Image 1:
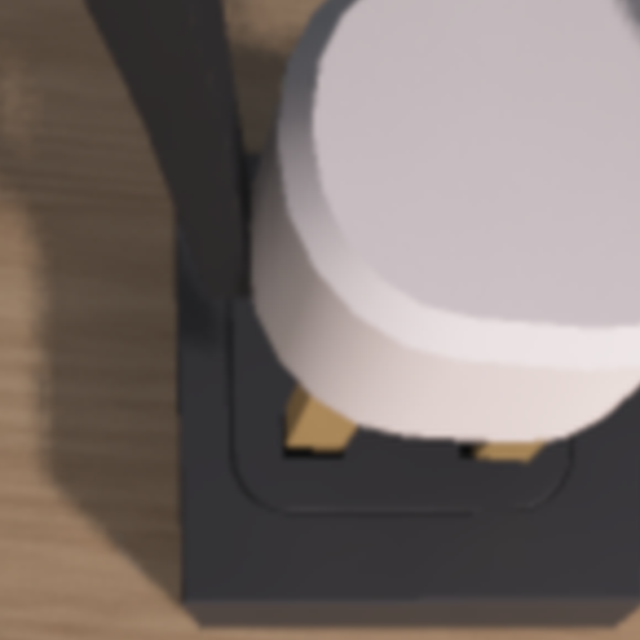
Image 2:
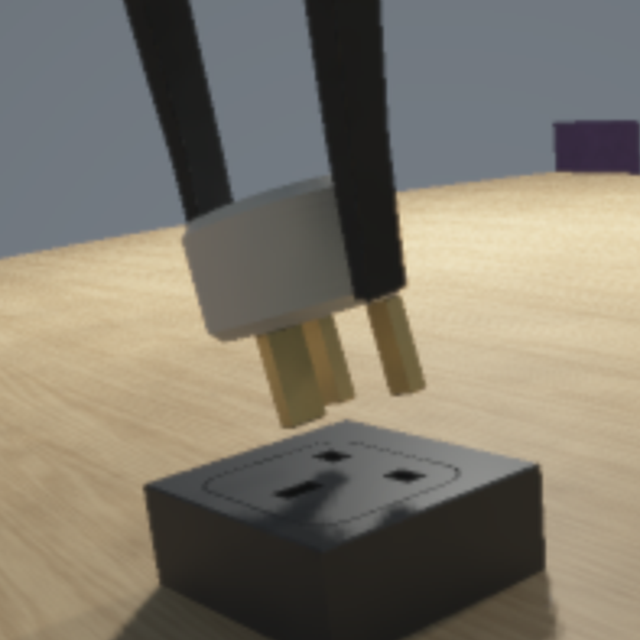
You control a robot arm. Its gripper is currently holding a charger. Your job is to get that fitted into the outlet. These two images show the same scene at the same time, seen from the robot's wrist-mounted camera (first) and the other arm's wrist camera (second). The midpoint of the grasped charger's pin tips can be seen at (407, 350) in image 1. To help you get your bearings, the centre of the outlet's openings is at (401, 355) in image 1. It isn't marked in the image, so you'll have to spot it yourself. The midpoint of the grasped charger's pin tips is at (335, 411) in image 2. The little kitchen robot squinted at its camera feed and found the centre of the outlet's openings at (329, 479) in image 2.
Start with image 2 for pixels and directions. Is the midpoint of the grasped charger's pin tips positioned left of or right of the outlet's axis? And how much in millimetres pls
2.6 mm right
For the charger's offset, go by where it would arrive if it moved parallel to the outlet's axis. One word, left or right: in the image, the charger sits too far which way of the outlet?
right
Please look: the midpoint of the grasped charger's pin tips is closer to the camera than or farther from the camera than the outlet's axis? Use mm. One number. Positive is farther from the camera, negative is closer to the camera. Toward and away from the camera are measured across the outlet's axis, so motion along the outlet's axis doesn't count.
2.4
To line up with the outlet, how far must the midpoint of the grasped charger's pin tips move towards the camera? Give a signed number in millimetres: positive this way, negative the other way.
2.4
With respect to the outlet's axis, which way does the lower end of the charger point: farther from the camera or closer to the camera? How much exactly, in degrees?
9 degrees closer
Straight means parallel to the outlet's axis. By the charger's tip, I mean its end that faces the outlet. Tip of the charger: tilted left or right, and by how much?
Right by 10°
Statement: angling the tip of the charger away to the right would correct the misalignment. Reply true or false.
false
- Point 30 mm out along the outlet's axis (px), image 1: (409, 251)
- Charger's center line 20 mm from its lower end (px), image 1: (458, 271)
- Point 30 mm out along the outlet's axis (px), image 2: (312, 324)
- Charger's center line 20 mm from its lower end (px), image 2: (306, 310)
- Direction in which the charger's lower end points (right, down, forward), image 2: [0.26, 0.95, 0.19]
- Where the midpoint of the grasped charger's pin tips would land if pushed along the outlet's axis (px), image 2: (342, 473)
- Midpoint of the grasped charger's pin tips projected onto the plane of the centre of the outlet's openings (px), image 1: (404, 386)
